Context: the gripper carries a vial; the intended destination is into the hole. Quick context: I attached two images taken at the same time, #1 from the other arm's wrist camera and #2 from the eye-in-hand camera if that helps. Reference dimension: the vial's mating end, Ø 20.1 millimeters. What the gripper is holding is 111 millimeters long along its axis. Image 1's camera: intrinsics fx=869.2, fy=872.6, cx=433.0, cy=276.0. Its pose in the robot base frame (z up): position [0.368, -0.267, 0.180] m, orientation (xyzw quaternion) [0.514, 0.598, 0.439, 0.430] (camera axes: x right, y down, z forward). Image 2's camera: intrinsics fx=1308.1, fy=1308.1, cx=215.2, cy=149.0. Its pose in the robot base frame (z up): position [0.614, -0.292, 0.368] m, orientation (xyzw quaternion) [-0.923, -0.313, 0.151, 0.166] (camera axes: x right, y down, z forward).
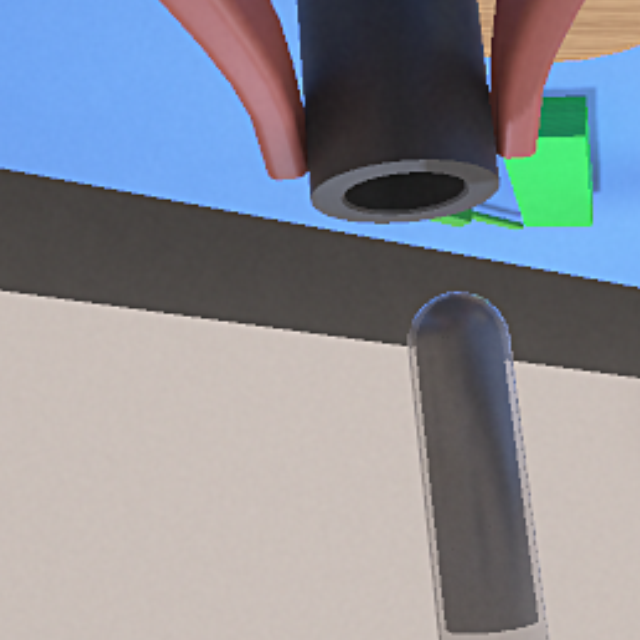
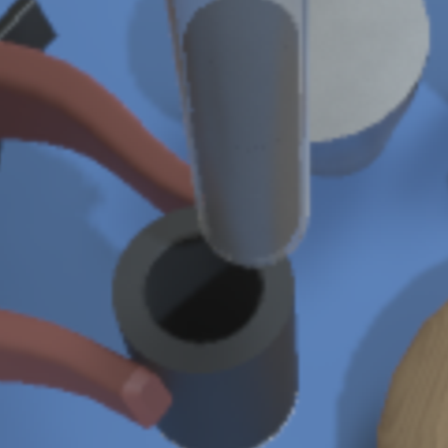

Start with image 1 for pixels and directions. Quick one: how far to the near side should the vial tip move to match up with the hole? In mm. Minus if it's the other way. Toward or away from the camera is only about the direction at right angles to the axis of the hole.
9
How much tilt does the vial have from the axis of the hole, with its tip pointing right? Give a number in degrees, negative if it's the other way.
-1
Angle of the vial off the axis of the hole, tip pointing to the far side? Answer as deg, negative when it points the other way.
0
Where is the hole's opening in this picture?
[405, 194]
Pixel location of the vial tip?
[452, 294]
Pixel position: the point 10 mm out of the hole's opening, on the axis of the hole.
[410, 245]
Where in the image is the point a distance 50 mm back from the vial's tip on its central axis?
[484, 558]
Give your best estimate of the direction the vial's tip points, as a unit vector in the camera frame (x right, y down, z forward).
[-0.11, -0.97, 0.22]
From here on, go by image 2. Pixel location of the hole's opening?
[202, 286]
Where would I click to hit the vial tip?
[255, 236]
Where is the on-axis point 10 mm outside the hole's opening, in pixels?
[198, 264]
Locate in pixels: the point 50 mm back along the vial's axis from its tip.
[243, 84]
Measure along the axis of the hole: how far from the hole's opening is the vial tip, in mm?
18 mm
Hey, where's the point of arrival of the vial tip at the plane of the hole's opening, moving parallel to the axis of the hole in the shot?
[259, 279]
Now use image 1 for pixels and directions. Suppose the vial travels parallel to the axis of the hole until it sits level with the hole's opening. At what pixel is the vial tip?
[443, 205]
